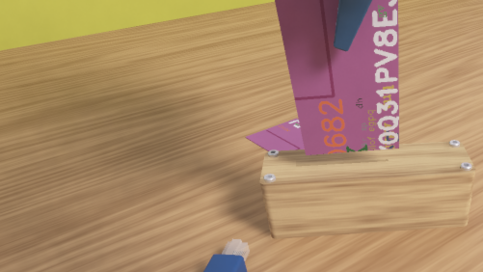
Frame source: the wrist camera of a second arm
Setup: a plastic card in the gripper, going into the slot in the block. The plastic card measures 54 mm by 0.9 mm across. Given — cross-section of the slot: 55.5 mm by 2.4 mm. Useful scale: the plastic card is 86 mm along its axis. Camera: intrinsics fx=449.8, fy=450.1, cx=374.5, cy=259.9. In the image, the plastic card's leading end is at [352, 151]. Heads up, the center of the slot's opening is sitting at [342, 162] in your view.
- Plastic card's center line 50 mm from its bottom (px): [343, 67]
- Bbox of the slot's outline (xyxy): [295, 159, 388, 166]
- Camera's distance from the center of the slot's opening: 27.7 cm
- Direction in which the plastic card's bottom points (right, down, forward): [0.05, 0.64, 0.77]
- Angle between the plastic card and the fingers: 24°
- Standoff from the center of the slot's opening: 10.1 mm
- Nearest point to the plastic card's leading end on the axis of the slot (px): [341, 147]
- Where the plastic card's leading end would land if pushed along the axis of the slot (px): [353, 167]

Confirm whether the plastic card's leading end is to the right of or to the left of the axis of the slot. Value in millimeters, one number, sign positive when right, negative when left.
6.4

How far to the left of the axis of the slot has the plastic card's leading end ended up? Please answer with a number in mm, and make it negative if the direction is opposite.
-6.4

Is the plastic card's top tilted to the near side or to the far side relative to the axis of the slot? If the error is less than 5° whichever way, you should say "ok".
Near side

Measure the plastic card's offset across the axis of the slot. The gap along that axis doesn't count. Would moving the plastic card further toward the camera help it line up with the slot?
No

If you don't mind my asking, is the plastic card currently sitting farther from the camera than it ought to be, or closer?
closer

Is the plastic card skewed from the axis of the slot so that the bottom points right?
Yes

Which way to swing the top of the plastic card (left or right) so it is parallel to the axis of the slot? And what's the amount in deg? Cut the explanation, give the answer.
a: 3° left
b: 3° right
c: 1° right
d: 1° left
b
